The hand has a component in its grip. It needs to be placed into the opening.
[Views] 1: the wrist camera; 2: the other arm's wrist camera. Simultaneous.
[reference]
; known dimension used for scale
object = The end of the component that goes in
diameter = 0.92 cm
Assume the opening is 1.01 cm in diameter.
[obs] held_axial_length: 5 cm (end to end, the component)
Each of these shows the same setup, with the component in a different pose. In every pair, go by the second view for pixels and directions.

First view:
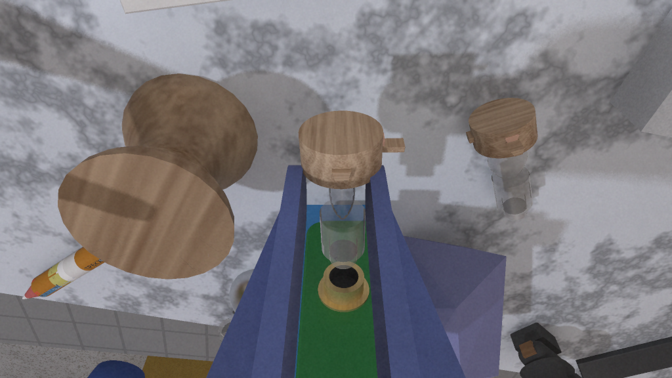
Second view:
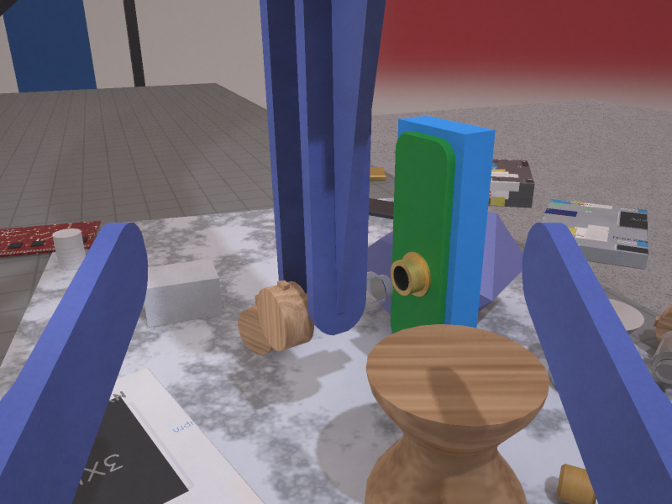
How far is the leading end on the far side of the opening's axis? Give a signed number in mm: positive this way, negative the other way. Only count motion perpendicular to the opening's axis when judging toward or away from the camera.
+0.6

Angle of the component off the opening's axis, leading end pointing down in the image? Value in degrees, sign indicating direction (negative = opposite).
-1
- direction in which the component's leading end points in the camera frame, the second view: [0.84, -0.21, 0.49]

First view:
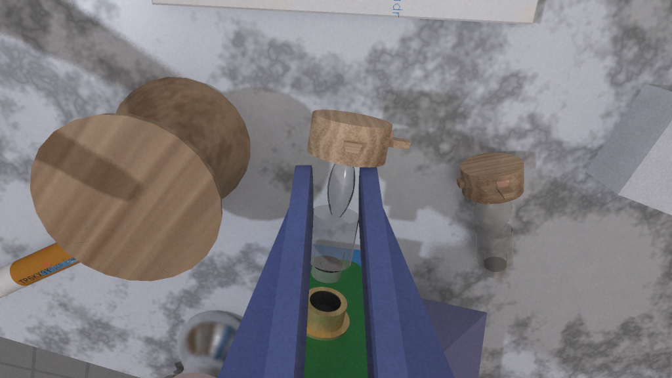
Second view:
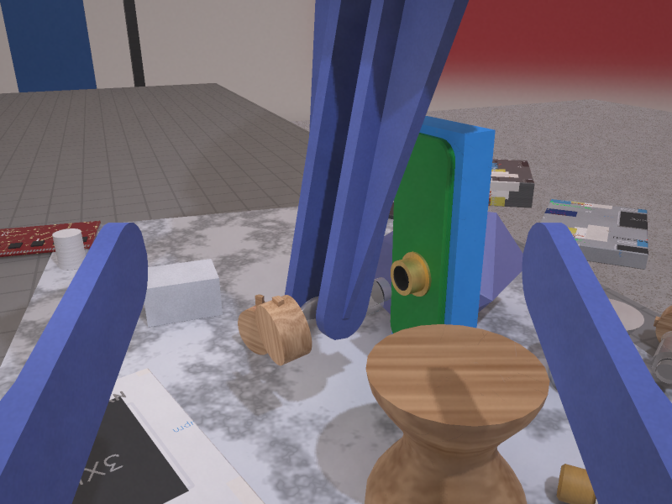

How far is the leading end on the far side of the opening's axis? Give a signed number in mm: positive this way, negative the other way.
-0.3

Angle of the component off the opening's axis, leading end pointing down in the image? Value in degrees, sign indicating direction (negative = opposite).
-6
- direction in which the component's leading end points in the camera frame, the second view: [0.85, -0.31, 0.43]

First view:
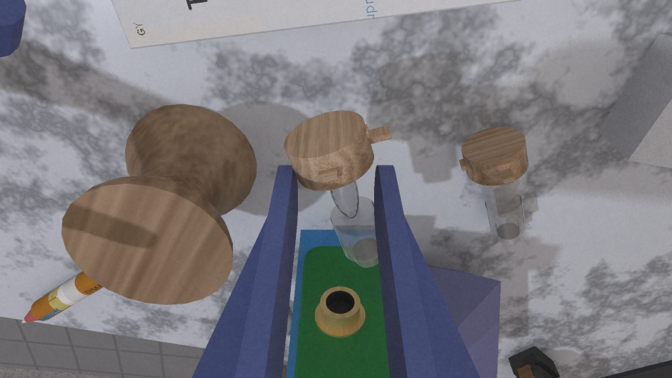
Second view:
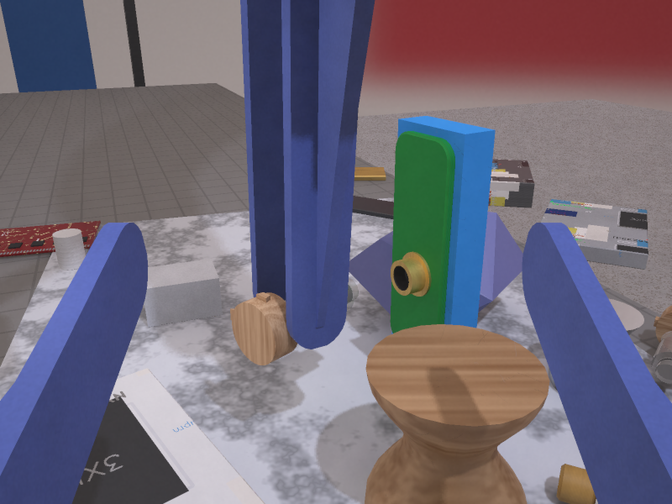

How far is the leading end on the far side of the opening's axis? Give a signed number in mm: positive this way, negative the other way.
+10.3

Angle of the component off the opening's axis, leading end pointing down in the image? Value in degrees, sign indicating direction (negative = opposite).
-7
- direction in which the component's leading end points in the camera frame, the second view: [0.67, -0.26, 0.69]
